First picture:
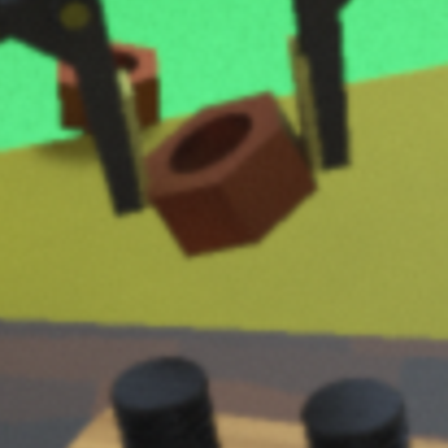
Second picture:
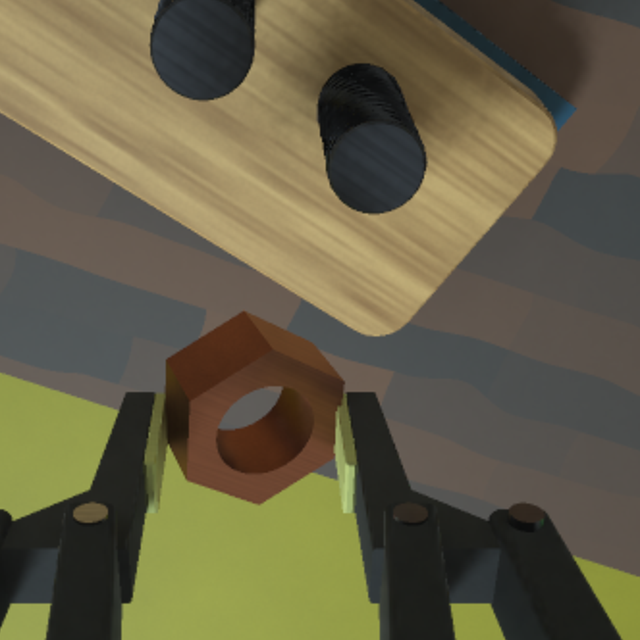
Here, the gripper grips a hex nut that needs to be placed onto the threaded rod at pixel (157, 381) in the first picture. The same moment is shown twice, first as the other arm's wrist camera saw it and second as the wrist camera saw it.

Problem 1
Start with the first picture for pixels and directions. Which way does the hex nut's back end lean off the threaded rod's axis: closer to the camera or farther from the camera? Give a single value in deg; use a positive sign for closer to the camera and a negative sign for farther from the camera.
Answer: 2
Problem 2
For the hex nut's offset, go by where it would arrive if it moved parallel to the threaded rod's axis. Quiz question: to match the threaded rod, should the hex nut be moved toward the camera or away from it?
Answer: Toward it
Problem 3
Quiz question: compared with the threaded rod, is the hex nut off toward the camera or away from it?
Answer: Away from it
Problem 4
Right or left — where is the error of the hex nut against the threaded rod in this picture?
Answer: Right
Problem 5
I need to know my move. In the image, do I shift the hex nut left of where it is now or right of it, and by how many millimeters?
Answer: Left of it, 19.9 mm
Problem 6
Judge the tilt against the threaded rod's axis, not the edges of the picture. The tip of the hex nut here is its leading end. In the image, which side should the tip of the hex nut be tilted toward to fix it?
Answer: Left
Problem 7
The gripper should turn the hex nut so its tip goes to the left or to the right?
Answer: So the tip goes to the left.
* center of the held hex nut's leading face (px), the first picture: (248, 203)
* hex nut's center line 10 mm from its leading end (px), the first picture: (220, 159)
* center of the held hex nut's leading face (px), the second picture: (237, 388)
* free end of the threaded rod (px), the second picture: (377, 169)
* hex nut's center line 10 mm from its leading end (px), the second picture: (258, 419)
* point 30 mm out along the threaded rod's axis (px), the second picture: (400, 251)
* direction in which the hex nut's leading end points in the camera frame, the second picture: [-0.34, -0.53, 0.78]
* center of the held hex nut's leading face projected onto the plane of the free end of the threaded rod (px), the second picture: (238, 359)
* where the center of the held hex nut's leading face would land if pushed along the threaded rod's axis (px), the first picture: (256, 251)
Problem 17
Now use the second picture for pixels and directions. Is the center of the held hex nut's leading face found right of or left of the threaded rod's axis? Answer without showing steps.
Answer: left
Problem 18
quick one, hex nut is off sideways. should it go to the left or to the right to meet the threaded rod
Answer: to the right
